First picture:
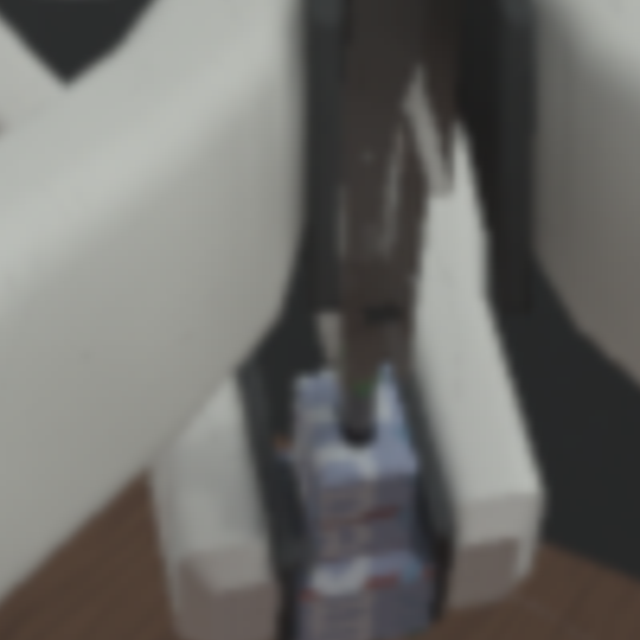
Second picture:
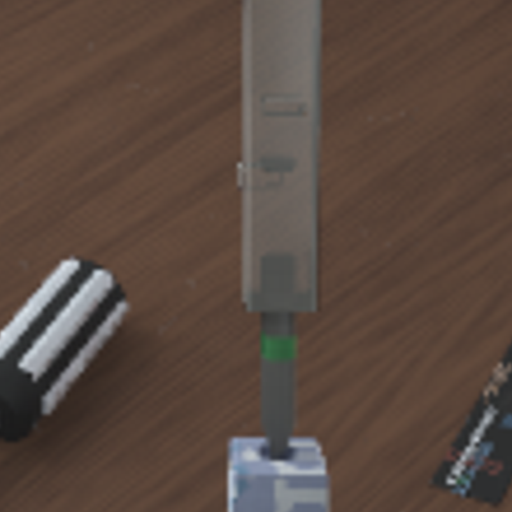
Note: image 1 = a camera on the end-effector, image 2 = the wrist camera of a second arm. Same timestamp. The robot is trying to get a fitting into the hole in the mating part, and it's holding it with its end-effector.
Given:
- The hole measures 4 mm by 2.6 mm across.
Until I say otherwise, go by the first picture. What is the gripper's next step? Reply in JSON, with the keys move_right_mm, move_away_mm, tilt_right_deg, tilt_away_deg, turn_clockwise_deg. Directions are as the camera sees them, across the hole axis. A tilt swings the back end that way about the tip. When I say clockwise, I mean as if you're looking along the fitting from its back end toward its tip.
{"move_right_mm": 0.0, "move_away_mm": -0.1, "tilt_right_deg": 0, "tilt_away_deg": 0, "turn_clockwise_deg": 0}
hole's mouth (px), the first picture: (355, 421)
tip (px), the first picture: (355, 419)
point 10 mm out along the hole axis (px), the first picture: (360, 345)
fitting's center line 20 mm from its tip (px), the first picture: (368, 259)
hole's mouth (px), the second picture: (277, 452)
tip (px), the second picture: (277, 450)
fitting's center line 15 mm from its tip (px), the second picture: (279, 239)
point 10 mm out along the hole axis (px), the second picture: (279, 312)
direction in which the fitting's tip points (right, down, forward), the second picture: [0.01, 0.98, 0.18]
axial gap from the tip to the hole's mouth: 0.02 cm
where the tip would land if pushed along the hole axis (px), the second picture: (277, 452)
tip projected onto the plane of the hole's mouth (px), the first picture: (355, 420)
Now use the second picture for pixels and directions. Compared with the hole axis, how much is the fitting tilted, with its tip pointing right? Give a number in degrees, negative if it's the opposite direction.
0
